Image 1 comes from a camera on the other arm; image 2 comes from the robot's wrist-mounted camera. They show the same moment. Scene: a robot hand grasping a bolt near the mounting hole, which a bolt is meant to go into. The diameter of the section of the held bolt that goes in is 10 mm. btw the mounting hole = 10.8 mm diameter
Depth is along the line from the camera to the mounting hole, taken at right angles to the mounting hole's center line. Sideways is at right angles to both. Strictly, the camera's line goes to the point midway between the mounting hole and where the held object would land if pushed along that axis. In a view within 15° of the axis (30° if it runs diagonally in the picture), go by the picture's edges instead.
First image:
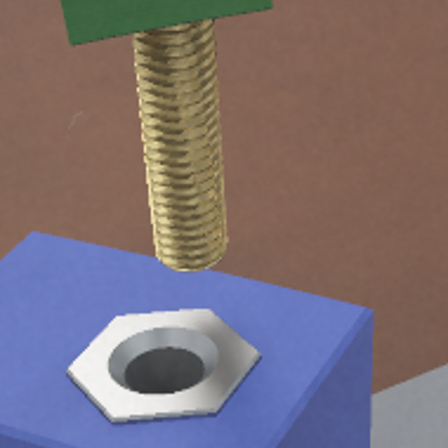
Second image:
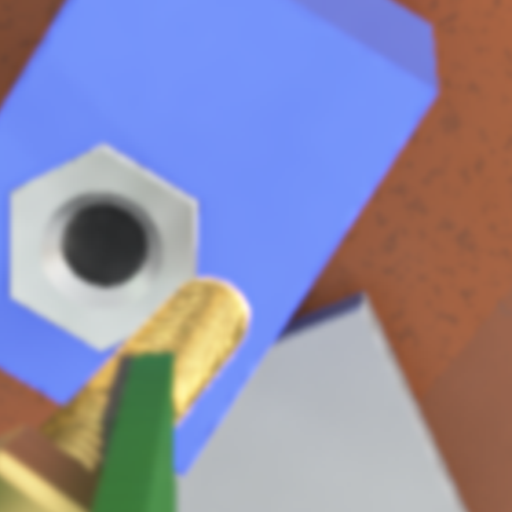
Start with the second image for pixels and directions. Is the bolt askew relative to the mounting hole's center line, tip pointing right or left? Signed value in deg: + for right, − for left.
10

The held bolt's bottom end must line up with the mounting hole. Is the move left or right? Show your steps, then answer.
Tip at (210, 316), mounting hole at (101, 250)
Gap along the axis ≈ 7.8 mm
Pushed straight in, it lands at (217, 294)
Its miss has a component of 123.1 px right
Scale that way ≈ 8.31 px/mm
Offset = 123.1 / 8.31 = 14.8 mm
Final answer: left
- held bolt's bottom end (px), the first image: (191, 250)
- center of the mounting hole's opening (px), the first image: (162, 359)
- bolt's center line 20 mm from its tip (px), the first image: (181, 135)
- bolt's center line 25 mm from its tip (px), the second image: (138, 396)
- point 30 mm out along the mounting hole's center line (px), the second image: (50, 340)
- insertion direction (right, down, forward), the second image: [0.03, -0.18, 0.98]
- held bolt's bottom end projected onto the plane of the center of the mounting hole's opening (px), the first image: (195, 296)

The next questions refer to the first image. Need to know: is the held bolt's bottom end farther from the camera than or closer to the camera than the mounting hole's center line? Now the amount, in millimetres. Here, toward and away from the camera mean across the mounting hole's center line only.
13.9 mm farther
